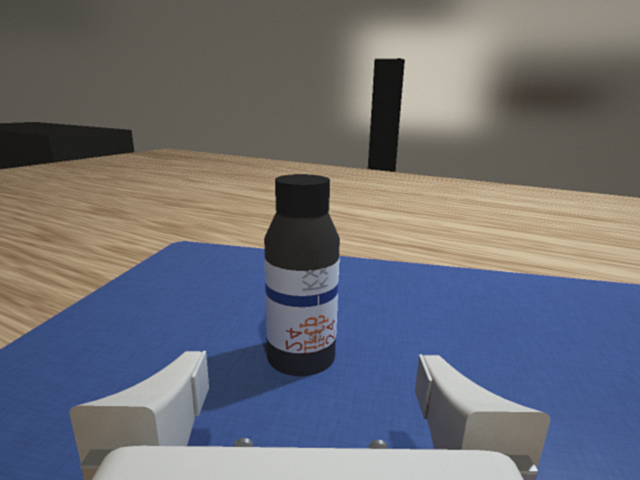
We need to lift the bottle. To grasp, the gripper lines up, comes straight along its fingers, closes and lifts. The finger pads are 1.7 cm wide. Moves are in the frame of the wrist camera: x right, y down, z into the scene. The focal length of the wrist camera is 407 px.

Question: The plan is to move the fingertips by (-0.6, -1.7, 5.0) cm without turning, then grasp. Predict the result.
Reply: The fingers miss it, and close on air.

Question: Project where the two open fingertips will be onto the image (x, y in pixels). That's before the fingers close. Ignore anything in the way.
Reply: (222, 303) and (380, 306)
